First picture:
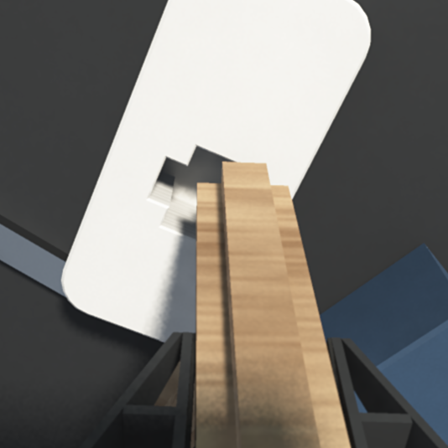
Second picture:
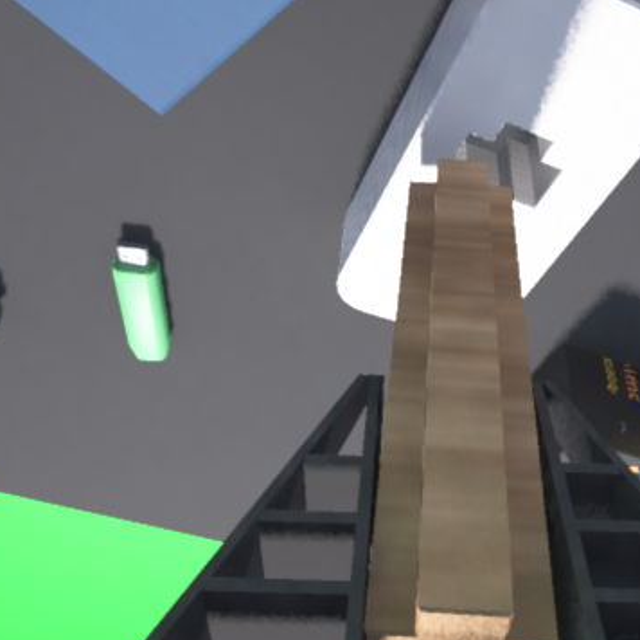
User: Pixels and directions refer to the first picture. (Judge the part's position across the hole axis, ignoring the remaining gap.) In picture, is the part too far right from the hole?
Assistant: Yes
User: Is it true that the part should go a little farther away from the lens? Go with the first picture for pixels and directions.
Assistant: Yes
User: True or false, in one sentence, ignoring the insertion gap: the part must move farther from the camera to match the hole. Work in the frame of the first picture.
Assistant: True, it must move farther from the camera.
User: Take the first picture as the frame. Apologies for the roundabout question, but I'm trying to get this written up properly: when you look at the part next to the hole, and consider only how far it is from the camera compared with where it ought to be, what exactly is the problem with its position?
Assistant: It's too close to the camera
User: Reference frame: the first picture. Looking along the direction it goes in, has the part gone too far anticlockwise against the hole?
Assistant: Yes
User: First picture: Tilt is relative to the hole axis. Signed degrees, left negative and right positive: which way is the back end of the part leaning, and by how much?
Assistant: +2°
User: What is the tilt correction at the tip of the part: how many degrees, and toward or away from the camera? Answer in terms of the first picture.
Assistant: 8° away from the camera
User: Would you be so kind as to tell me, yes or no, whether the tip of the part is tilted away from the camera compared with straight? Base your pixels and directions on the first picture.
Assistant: No
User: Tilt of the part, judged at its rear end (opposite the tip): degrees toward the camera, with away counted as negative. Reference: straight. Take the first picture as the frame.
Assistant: -8°
